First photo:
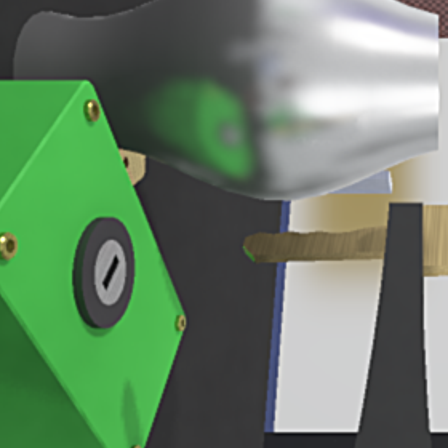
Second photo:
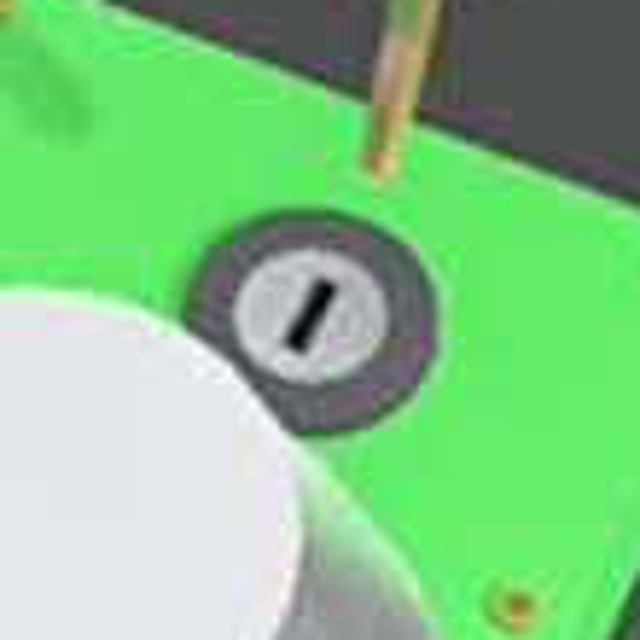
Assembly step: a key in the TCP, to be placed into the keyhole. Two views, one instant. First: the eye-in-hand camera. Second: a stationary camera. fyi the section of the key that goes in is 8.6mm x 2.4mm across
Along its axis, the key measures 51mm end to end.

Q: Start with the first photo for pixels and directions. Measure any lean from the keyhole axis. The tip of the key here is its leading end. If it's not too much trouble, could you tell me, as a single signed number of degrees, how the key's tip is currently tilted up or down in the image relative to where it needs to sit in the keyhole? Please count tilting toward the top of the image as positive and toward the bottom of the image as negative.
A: -2°
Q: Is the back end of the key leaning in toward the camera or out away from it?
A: toward
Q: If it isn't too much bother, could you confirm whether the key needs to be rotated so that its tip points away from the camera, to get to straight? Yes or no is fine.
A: No
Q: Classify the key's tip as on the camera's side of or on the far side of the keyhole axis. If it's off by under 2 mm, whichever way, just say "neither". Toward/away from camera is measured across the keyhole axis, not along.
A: camera's side
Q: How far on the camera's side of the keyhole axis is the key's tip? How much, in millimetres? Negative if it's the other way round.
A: 3
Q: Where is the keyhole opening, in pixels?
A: (110, 272)
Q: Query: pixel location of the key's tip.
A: (245, 245)
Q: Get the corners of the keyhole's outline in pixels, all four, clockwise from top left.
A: (115, 253), (119, 261), (105, 291), (101, 283)
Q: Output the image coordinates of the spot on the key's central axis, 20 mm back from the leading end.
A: (333, 242)
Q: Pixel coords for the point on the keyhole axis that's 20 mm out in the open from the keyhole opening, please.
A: (199, 272)
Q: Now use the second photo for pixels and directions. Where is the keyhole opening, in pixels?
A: (310, 315)
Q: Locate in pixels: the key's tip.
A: (374, 169)
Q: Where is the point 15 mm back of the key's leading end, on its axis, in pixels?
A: (398, 64)
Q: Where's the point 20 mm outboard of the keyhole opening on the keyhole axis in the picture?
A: (316, 195)
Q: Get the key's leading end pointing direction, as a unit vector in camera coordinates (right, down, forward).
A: [-0.10, 0.37, 0.93]
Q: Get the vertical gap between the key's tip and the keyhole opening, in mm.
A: 31
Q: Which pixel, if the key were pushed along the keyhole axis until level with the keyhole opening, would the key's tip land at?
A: (360, 358)
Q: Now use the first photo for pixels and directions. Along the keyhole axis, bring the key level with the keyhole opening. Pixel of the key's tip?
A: (105, 245)
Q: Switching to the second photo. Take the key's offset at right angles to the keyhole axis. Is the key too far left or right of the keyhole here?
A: right
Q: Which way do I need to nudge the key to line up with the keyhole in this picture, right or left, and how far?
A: Left, 5 mm
